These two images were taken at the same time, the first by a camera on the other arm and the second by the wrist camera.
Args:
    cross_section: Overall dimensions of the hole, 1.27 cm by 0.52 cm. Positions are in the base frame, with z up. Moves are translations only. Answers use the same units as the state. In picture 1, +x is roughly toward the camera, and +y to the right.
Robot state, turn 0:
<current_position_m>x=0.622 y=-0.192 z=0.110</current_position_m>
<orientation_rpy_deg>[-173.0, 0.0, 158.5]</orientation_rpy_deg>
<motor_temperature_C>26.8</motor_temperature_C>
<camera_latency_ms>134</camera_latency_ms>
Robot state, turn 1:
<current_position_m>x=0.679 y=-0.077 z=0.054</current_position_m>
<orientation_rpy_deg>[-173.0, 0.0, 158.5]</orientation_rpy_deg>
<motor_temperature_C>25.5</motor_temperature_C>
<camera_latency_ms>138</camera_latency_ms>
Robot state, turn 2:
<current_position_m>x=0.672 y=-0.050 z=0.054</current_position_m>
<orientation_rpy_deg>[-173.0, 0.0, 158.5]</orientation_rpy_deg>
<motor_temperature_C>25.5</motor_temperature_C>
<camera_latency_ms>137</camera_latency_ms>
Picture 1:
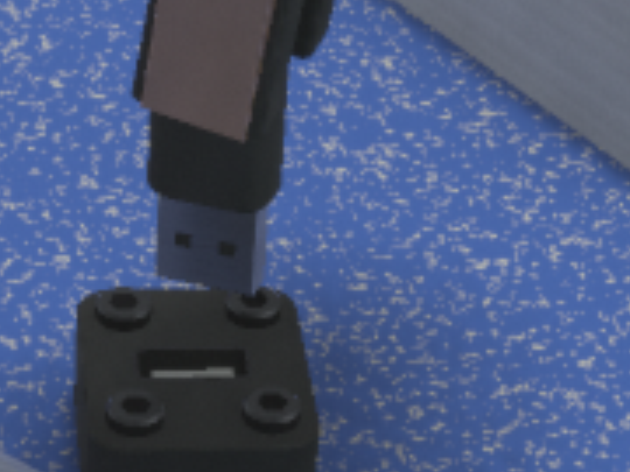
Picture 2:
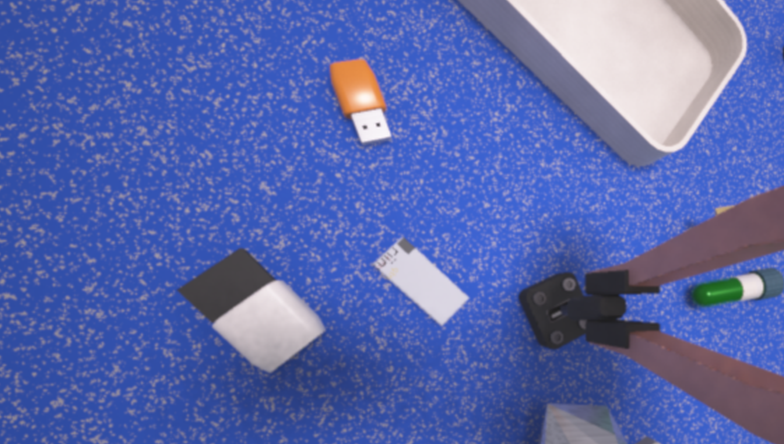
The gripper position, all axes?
x=0.672 y=-0.050 z=0.054

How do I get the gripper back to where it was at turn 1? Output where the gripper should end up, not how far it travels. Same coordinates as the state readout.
x=0.679 y=-0.077 z=0.054

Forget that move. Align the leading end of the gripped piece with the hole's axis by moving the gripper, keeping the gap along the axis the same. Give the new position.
x=0.672 y=-0.051 z=0.054

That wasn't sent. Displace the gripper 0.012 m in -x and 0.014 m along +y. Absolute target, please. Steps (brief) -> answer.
Now at x=0.672 y=-0.050 z=0.054
Move by x=-0.012 y=0.014 z=0.000
x: 0.672 - 0.012 = 0.660
y: -0.050 + 0.014 = -0.036
z: 0.054 + 0.000 = 0.054
Answer: x=0.660 y=-0.036 z=0.054
